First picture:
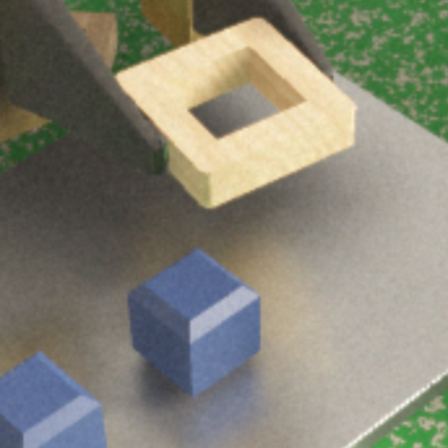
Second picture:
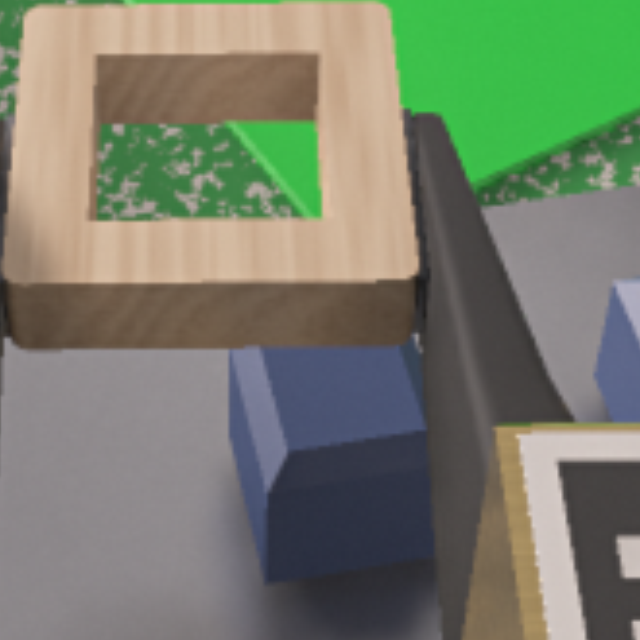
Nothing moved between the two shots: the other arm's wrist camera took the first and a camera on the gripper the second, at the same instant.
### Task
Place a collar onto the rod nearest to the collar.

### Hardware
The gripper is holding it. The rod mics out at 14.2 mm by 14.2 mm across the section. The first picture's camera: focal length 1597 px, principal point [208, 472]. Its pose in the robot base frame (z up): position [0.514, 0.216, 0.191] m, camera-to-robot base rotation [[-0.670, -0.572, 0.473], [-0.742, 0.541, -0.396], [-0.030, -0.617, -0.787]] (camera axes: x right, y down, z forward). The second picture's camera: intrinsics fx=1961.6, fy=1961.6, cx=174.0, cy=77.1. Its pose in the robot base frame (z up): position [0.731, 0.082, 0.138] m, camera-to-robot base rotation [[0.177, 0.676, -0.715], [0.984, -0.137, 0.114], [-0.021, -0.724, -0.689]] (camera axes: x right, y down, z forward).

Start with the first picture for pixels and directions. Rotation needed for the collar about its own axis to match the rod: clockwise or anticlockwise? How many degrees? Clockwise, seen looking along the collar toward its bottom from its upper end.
10.4° anticlockwise
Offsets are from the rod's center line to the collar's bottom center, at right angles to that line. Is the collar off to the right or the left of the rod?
It's off to the right.
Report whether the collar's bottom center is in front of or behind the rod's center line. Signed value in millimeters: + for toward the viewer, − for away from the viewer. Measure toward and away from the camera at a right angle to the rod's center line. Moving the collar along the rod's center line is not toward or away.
-7.4
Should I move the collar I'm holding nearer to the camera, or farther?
I should move it nearer.
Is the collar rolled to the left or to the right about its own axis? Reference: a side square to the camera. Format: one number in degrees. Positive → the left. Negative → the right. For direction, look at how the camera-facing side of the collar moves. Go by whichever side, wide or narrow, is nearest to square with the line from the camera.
-31.5
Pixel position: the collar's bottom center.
[234, 128]
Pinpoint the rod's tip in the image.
[193, 285]
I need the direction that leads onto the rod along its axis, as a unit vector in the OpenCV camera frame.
[0.03, 0.62, 0.79]
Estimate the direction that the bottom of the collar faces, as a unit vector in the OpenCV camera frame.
[0.03, 0.62, 0.79]
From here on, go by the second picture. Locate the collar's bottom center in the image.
[209, 202]
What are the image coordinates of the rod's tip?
[340, 384]
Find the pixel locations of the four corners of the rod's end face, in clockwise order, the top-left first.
[257, 341], [390, 320], [426, 429], [287, 451]
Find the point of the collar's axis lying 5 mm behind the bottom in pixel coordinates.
[208, 149]
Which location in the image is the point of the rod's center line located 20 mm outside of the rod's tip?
[351, 201]
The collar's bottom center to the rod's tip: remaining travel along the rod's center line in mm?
23.2 mm
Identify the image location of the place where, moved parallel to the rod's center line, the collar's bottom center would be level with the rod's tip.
[211, 417]
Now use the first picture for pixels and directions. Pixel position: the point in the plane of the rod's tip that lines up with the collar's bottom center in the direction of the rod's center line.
[236, 248]
